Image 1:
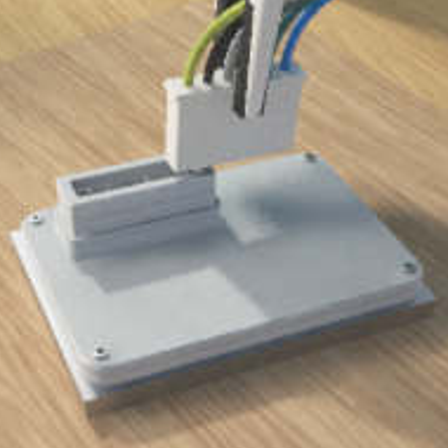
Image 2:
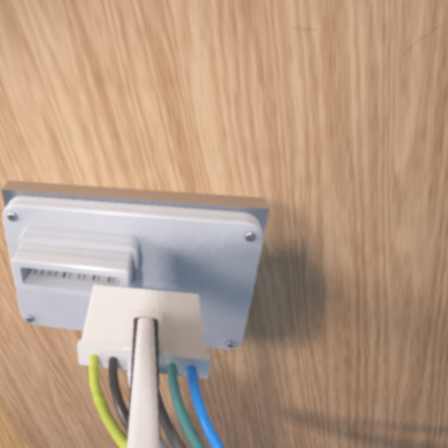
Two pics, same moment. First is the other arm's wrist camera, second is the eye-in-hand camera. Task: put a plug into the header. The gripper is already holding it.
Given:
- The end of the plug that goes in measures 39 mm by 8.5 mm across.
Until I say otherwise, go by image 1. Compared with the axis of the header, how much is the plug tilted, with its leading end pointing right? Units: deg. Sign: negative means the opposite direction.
-1
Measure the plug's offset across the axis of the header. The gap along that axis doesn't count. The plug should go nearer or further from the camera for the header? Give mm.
Nearer, 9.5 mm.
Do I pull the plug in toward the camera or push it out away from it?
Pull it in toward the camera, 9.5 mm.
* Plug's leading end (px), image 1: (229, 154)
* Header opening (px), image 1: (136, 175)
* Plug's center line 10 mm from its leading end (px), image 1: (232, 124)
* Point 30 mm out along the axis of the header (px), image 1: (133, 78)
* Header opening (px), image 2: (69, 280)
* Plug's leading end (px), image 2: (145, 297)
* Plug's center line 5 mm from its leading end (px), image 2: (144, 308)
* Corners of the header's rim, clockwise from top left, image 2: (19, 266), (120, 277), (120, 294), (22, 283)
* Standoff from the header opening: 1.7 mm
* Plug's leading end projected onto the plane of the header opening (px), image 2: (145, 293)
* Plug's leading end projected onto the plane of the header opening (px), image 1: (229, 159)
